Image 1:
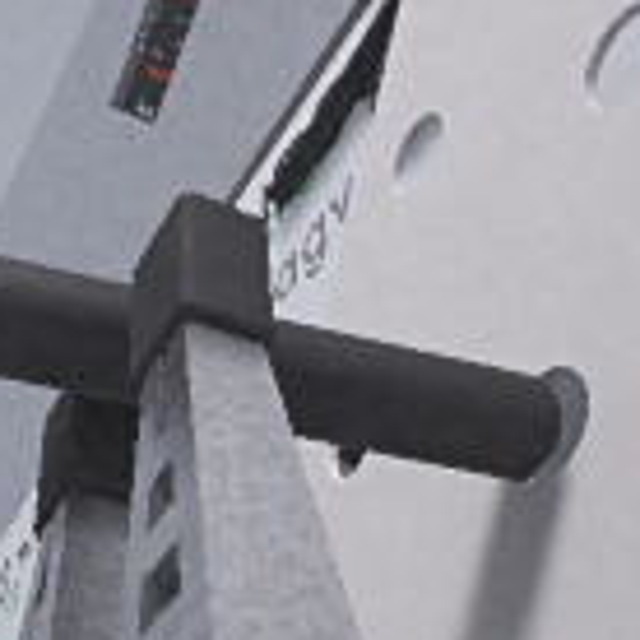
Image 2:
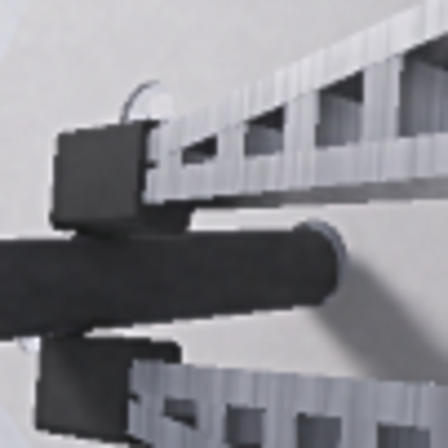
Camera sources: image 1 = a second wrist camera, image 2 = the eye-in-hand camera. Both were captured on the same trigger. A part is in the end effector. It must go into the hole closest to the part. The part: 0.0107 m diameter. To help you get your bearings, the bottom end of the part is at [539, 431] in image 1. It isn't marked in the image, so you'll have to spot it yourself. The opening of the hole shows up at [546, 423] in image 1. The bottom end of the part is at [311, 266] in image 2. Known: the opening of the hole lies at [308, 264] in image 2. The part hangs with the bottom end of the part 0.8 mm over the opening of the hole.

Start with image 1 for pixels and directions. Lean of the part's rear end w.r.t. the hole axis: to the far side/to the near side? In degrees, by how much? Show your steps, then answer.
If it were straight, the part would be seen about 54° from end-on
It's seen about 61° from end-on
Its rear end leans 61 - 54 = 7° to the far side, so its leading end points to the near side
Final answer: Far side, 7°
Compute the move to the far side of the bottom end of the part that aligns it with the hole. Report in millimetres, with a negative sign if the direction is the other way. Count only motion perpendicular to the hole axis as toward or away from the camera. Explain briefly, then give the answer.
Image 1: leading end at [539, 431], hole at [546, 423]
Image 2: leading end at [311, 266], hole at [308, 264]
Let g be the gap along the axis, d the offset away from image 1's camera, and s the offset downward in image 1
s ≈ 1.0 mm
In image 1 it looks 0.3 mm out along the axis: 0.81 g + 0.58 d = 0.3
In image 2 it looks 0.3 mm across the axis (down is positive): 0.76 d + 0.65 s = 0.3
Solving: g = 0.7 mm, d = -0.5 mm
Final answer: 0.5
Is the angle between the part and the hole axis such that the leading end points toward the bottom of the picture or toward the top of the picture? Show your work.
Leading end at [539, 431]
50 mm back along its center line: [43, 326]
If it were straight, that would be at [68, 267]
The difference has a component of 65.1 px toward the bottom of the picture
At about 11.46 px/mm, that's 65.1 / 11.46 = 5.7 mm
Its rear end leans asin(5.7 / 50) = 7° that way, so its leading end points toward the top of the picture
Final answer: Up
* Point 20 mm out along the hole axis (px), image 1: [376, 363]
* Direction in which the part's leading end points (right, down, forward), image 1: [0.96, 0.19, 0.22]
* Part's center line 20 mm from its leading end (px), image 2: [209, 274]
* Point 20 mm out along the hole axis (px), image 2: [209, 246]
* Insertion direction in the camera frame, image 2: [0.79, 0.09, 0.61]
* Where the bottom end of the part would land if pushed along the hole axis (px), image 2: [314, 267]
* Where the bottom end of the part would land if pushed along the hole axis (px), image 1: [545, 433]
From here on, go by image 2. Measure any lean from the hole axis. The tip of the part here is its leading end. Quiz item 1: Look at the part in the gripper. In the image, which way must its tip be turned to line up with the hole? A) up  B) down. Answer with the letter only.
B
